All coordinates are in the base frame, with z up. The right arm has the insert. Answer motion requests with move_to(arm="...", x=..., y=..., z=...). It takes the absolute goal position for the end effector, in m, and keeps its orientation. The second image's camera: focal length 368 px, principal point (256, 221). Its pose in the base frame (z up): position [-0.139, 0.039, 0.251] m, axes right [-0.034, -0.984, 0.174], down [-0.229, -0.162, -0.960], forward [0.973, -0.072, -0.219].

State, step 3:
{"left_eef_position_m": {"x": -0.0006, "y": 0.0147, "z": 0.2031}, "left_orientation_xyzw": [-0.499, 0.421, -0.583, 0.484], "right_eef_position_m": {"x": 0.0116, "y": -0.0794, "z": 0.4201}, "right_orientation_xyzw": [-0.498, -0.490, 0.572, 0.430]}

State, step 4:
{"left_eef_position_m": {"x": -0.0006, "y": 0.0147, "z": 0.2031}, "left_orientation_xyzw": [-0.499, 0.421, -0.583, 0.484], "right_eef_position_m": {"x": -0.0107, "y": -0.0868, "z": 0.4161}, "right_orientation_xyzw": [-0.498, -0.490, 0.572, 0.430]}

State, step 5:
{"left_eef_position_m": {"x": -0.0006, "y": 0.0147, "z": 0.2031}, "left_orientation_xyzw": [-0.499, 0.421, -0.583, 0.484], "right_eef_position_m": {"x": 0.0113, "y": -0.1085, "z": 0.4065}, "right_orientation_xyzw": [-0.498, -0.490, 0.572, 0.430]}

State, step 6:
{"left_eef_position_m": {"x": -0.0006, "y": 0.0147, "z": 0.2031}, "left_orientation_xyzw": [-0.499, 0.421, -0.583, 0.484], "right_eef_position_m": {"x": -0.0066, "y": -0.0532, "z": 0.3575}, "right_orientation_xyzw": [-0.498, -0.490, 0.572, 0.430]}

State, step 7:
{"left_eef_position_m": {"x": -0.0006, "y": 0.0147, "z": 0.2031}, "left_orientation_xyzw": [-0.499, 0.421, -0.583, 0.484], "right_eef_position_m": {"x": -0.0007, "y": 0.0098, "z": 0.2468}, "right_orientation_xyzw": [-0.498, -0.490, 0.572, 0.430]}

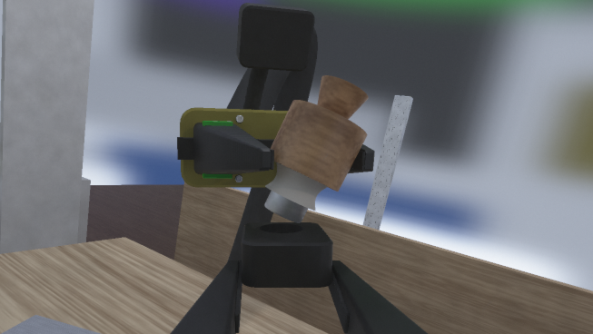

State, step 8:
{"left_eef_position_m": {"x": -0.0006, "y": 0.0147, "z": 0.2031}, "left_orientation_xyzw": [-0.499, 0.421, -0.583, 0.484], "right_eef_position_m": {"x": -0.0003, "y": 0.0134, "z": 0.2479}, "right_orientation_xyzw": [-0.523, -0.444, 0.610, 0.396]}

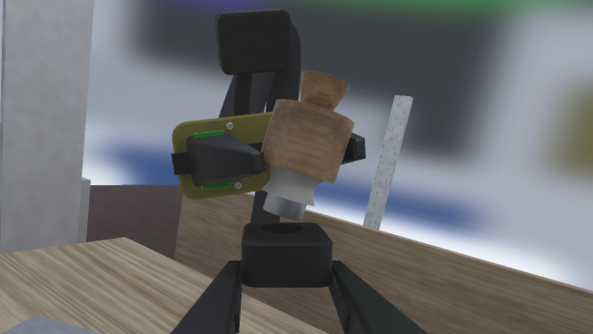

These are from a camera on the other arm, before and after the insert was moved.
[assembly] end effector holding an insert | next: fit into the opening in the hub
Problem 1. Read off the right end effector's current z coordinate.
0.2479 m
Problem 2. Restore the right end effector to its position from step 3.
move_to(arm="right", x=0.0116, y=-0.0794, z=0.4201)
